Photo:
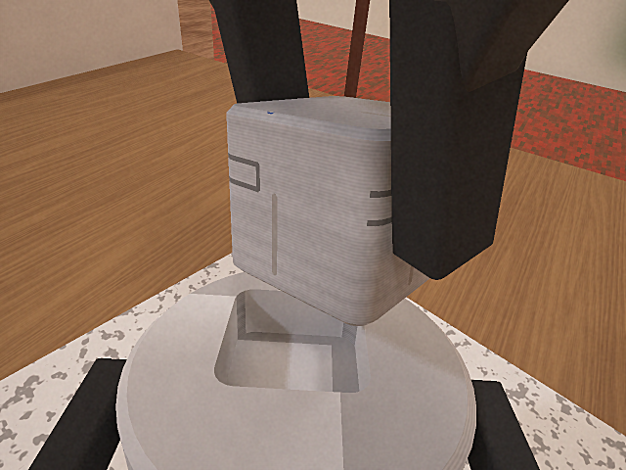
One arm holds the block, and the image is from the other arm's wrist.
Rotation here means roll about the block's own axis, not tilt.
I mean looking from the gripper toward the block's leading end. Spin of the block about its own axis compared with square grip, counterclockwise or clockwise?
Counterclockwise
